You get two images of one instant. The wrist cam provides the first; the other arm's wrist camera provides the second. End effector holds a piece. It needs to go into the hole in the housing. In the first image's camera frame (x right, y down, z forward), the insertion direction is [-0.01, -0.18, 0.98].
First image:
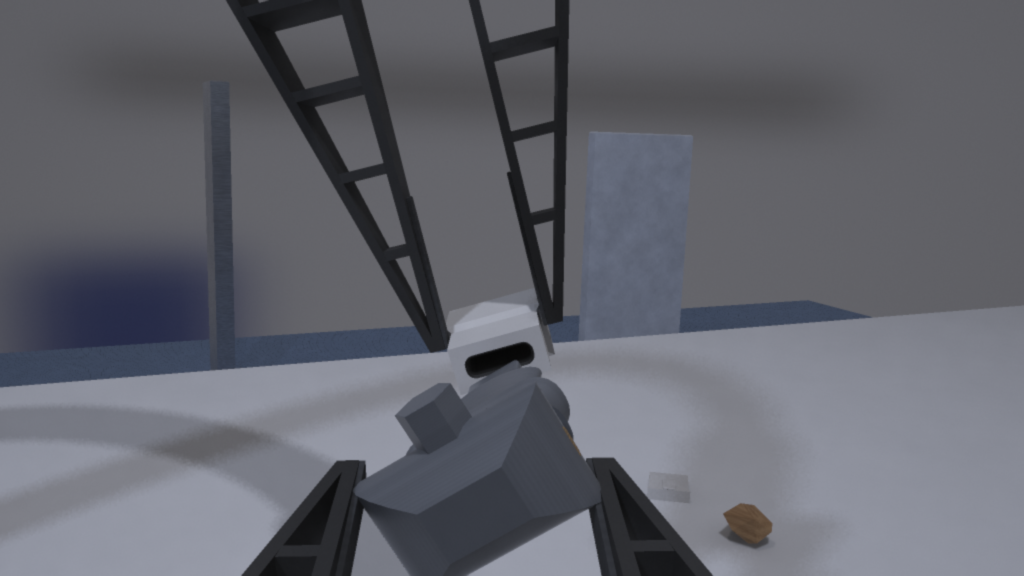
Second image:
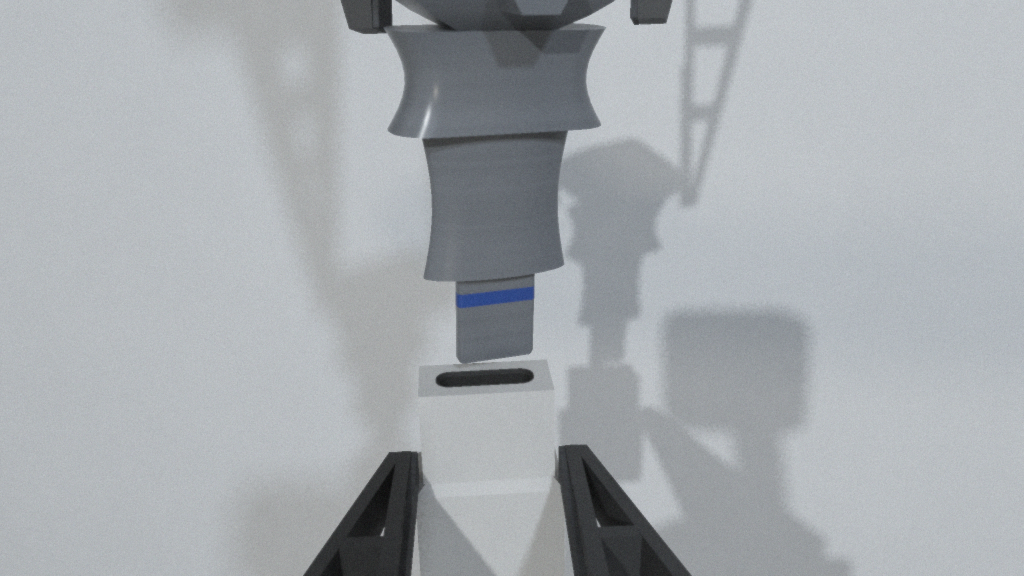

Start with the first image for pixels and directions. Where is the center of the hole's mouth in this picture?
(499, 360)
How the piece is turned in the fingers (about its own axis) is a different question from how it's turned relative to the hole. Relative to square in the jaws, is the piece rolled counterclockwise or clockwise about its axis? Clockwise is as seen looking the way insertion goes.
counterclockwise
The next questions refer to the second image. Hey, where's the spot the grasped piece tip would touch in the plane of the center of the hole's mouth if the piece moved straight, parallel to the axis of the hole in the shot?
(495, 368)
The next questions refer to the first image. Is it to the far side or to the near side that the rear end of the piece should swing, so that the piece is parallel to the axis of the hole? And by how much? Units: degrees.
1 degree to the near side
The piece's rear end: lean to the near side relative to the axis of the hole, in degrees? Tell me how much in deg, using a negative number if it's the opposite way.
-1
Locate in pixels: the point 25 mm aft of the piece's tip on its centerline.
(490, 412)
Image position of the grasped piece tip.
(495, 377)
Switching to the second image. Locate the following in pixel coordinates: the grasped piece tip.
(494, 356)
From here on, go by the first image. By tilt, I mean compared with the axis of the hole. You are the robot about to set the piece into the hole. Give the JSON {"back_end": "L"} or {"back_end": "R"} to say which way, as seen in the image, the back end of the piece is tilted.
{"back_end": "L"}
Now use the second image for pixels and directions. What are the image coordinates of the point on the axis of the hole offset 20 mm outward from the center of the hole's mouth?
(481, 266)
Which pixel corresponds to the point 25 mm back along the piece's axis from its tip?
(496, 215)
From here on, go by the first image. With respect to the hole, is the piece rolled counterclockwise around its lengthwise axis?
yes
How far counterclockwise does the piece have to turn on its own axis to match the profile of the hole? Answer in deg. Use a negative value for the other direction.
-16
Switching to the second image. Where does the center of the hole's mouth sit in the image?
(484, 377)
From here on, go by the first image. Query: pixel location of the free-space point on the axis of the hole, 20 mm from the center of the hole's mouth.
(499, 384)
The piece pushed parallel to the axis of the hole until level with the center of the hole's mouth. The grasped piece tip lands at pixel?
(495, 374)
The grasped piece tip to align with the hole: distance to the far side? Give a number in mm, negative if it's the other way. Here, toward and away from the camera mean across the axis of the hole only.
-3.5
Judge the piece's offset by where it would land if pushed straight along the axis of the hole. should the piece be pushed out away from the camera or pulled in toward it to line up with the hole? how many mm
pulled in toward the camera, 3.5 mm
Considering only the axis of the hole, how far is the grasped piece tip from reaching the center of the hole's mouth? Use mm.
2.5 mm
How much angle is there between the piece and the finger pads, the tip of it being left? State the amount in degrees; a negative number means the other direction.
-4
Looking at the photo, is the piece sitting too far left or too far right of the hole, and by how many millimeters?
Too far left, 1.0 mm
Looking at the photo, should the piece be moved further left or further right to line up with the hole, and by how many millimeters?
Further right, 1.0 mm
